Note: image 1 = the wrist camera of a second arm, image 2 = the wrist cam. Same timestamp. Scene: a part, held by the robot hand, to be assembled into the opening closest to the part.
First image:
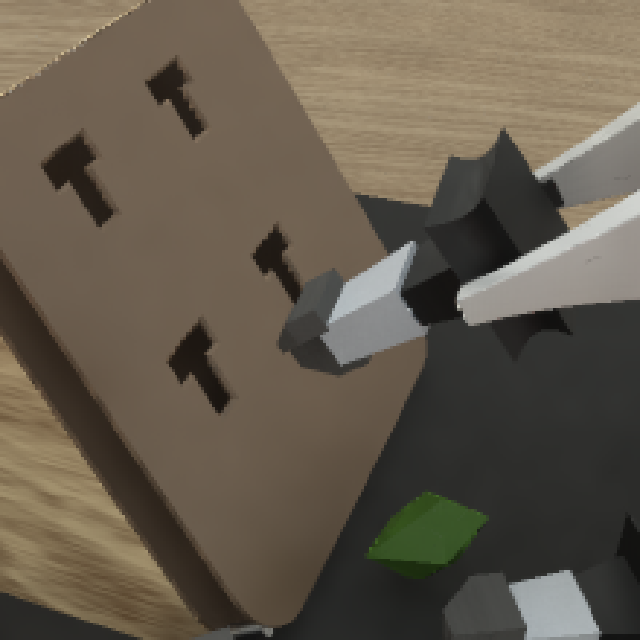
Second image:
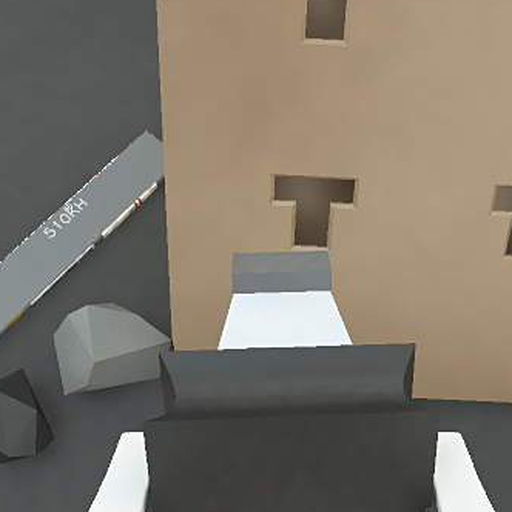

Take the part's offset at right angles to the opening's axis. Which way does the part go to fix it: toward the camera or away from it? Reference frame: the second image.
Away from the camera, 1.4 mm.
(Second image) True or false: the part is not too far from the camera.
True
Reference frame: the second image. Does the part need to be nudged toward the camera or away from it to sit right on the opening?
Away from it
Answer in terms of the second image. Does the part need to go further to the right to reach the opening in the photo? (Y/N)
Y
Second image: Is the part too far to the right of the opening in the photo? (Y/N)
N
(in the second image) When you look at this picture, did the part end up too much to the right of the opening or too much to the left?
left
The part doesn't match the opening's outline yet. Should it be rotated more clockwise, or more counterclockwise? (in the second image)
It should be rotated more clockwise.
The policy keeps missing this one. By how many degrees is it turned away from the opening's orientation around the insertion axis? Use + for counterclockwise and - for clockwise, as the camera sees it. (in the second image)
3°
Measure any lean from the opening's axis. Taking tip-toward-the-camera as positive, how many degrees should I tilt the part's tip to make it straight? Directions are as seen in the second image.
5 degrees
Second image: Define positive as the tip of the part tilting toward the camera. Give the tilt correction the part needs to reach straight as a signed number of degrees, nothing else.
5
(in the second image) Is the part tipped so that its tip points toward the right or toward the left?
Its tip points toward the left.
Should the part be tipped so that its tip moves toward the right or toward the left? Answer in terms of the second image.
Its tip should move toward the right.
